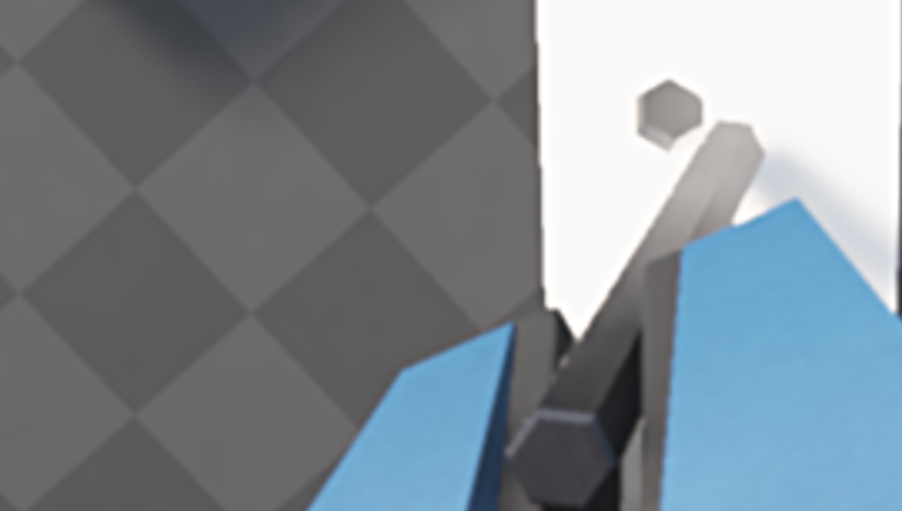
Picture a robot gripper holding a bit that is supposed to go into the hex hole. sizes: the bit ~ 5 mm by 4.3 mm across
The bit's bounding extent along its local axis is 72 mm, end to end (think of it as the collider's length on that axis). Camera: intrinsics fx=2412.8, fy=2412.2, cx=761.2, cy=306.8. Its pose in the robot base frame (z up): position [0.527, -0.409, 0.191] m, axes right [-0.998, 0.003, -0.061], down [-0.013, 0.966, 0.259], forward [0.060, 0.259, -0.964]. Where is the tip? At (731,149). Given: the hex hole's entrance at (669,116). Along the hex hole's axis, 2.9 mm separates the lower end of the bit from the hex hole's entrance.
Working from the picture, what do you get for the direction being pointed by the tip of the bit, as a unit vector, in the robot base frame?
[-0.03, 0.01, -1.00]
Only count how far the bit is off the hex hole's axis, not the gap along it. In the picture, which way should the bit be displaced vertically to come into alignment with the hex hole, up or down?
Up
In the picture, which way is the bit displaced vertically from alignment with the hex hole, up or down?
Down
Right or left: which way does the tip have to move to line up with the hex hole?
left
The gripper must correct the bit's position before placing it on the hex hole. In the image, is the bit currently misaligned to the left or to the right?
To the right
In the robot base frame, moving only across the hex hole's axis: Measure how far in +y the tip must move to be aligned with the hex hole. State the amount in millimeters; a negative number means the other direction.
-1.8
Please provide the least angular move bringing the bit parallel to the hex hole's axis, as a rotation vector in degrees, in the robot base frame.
[-1, -2, 0]
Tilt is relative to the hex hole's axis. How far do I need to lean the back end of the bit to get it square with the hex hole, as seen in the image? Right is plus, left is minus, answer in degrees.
1.7°
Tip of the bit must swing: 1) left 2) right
1
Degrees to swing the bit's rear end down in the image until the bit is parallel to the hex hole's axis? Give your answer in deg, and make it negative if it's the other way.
0.5
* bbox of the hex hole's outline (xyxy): [634, 78, 704, 153]
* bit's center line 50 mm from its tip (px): (632,330)
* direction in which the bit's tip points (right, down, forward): [0.09, -0.25, 0.96]
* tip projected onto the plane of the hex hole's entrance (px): (734,141)
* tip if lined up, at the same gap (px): (665,123)
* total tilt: 1.7 deg
